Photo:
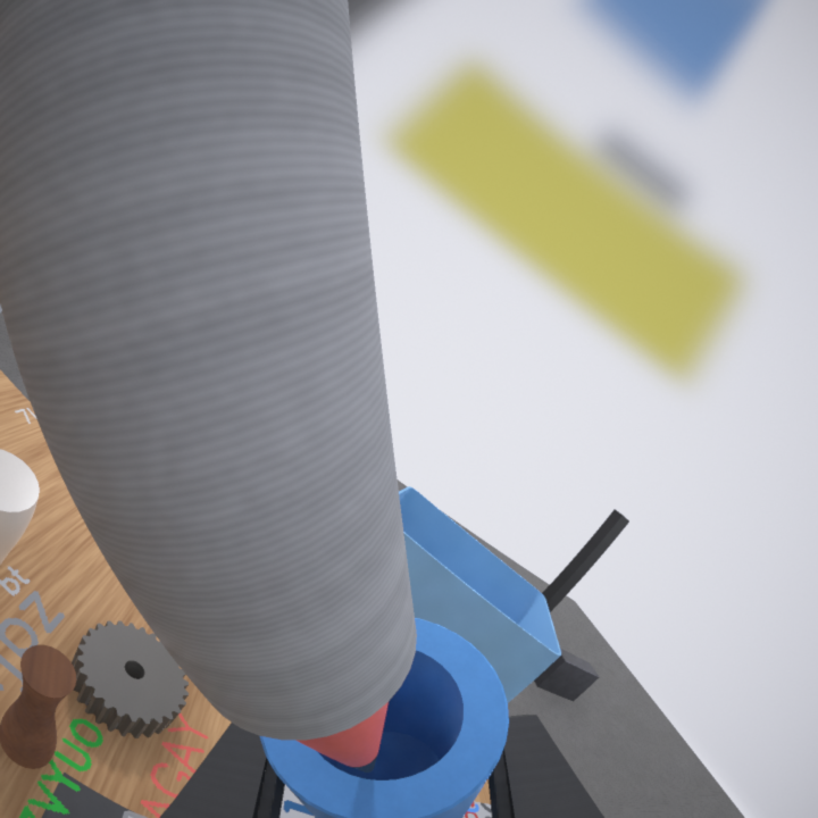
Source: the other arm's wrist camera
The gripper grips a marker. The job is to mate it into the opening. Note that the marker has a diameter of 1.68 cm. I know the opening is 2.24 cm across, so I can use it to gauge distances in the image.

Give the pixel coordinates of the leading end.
(367, 766)

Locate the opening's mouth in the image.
(382, 707)

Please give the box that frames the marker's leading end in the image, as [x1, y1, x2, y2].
[360, 761, 374, 772]

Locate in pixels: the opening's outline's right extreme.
(461, 695)

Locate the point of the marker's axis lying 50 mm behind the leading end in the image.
(217, 404)

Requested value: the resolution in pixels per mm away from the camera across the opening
6.1

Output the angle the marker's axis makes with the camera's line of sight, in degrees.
20°

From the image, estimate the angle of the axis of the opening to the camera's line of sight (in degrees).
25°

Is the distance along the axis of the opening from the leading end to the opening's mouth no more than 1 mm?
Yes

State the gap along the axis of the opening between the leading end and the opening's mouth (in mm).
0.5 mm

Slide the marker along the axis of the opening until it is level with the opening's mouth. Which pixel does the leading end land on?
(367, 767)

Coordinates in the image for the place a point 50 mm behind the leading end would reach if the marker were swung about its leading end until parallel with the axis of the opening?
(307, 403)

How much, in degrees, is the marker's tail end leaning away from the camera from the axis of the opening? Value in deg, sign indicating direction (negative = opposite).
1

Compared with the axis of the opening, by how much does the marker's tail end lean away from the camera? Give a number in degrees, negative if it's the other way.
1

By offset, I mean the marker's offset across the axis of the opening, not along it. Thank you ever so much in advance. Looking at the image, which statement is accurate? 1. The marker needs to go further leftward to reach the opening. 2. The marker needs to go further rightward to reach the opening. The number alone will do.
2

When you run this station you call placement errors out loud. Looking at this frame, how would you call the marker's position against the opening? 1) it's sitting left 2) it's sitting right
1

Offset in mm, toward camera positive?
9.0 mm
